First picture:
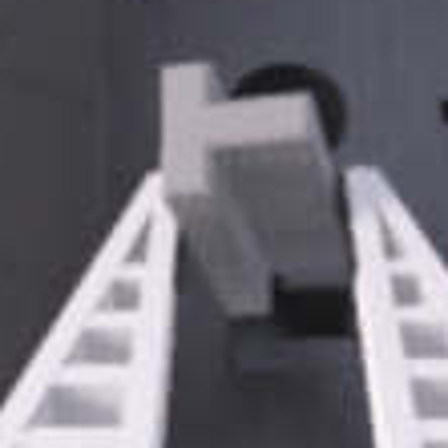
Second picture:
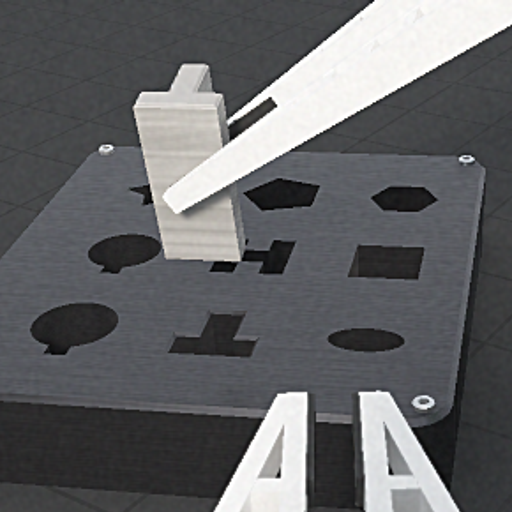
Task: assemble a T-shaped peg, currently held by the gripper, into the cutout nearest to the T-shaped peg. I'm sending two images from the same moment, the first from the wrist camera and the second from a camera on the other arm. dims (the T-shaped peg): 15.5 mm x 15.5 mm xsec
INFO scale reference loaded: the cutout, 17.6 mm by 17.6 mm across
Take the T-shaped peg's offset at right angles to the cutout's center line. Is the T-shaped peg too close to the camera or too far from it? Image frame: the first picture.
Too close
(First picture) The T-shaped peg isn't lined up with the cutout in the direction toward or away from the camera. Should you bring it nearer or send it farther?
Farther
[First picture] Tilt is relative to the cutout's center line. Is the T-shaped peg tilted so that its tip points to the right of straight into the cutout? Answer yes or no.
yes
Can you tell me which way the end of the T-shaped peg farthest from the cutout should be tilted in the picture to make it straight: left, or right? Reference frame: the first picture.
Right
